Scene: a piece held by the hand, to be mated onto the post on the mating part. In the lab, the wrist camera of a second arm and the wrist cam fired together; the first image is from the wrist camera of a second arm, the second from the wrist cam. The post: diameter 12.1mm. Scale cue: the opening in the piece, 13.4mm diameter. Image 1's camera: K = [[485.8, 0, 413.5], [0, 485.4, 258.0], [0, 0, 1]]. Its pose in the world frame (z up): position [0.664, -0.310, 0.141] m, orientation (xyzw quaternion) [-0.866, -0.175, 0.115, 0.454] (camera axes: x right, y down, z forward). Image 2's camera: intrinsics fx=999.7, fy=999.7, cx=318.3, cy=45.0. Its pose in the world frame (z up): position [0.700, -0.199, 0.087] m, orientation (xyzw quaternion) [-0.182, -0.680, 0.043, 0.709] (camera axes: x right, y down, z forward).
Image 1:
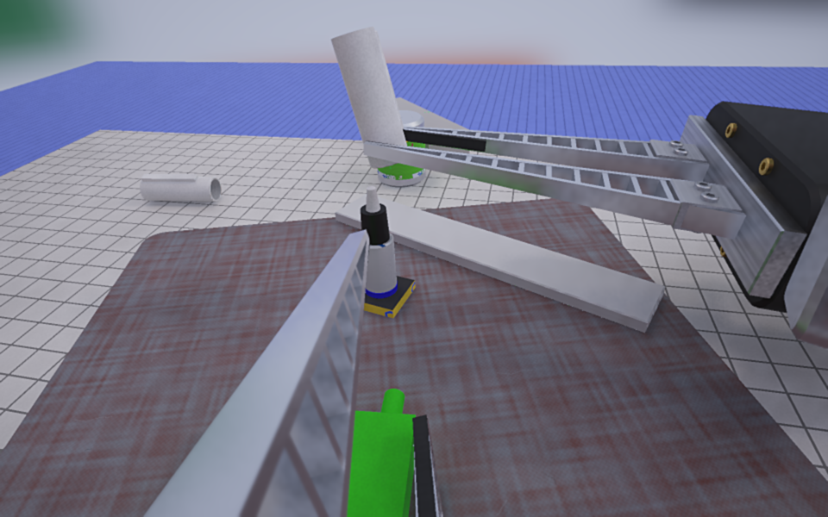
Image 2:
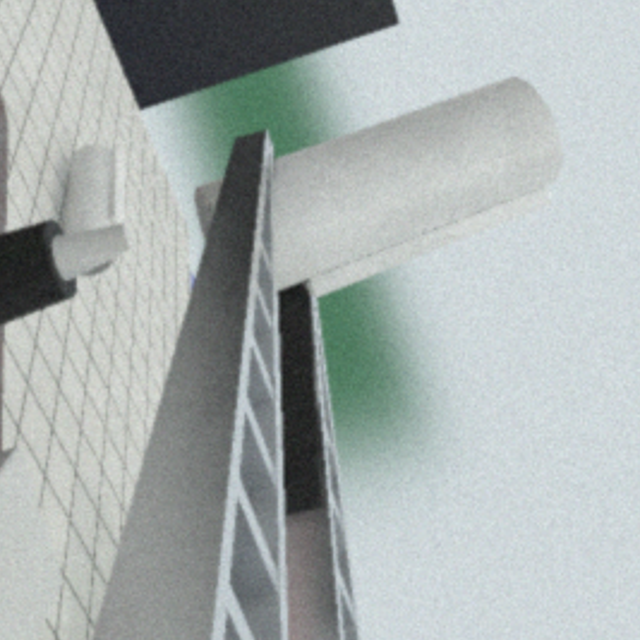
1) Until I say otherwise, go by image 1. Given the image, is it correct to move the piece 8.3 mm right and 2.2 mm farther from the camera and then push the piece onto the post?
Not yet. That move goes the wrong way. Swing the piece's back end 12 degrees right and 12 degrees closer to the camera, pivoting on its leading end. Shift the piece 8.3 mm left and 2.2 mm farther from the camera. Then slide it straight on.

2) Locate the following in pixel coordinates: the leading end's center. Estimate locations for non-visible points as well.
(390, 161)

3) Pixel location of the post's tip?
(371, 188)

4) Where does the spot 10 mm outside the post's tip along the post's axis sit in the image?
(368, 164)

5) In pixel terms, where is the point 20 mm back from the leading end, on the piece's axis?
(374, 109)

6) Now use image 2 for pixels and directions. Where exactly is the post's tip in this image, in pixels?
(128, 236)

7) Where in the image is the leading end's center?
(214, 246)

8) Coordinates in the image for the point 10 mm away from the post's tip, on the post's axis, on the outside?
(199, 212)

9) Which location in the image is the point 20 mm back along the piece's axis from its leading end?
(357, 193)

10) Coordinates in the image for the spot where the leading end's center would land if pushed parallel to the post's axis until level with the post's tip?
(126, 276)

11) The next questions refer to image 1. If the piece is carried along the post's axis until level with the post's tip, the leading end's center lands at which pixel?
(392, 188)

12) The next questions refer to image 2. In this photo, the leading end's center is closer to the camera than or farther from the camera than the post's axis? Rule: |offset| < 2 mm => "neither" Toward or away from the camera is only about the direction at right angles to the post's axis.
Closer

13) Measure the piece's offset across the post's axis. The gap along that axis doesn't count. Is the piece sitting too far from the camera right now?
No
